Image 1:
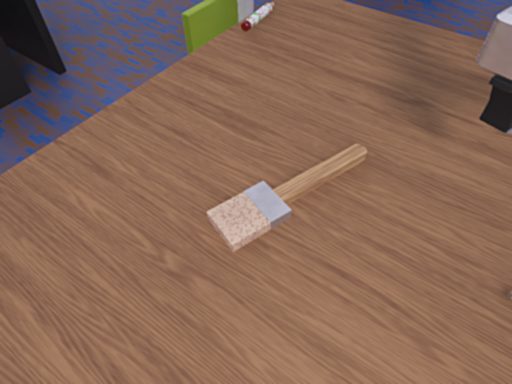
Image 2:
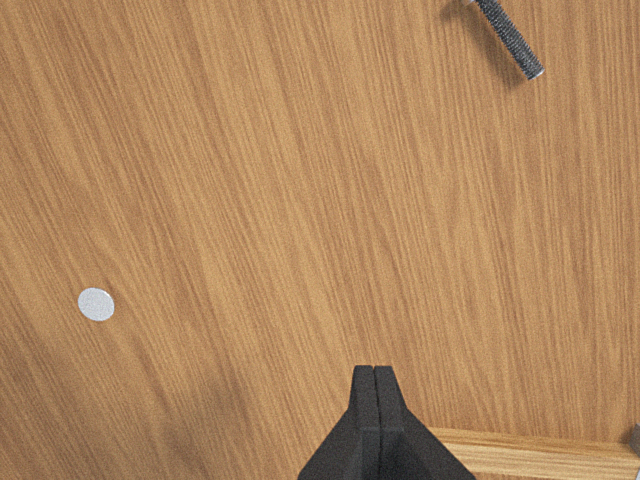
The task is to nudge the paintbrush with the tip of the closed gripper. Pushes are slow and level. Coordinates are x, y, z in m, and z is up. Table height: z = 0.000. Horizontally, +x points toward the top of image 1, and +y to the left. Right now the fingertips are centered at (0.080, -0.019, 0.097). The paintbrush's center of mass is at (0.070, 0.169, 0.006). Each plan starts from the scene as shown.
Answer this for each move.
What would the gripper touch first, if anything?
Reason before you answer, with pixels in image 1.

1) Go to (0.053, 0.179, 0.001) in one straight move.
Path of the gripper's tip: (495, 123) to (271, 212)
Height above the table: 0.097 m to 0.001 m
After 0.196 m, a finger hits the paintbrush at (282, 198).
Answer: The paintbrush

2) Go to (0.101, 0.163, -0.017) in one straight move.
Path of the gripper's tip: (495, 123) to (283, 188)
Height above the table: 0.097 m to -0.017 m
After 0.162 m, a finger hits the paintbrush at (315, 171).
Answer: The paintbrush

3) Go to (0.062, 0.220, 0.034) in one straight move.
Path of the gripper's tip: (495, 123) to (230, 186)
Height above the table: 0.097 m to 0.034 m
Nothing is in the way.
Answer: Nothing

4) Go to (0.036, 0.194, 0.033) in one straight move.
Path of the gripper's tip: (495, 123) to (256, 207)
Height above the table: 0.097 m to 0.033 m
Nothing is in the way.
Answer: Nothing

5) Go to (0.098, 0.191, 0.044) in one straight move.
Path of the gripper's tip: (495, 123) to (259, 153)
Height above the table: 0.097 m to 0.044 m
Nothing is in the way.
Answer: Nothing
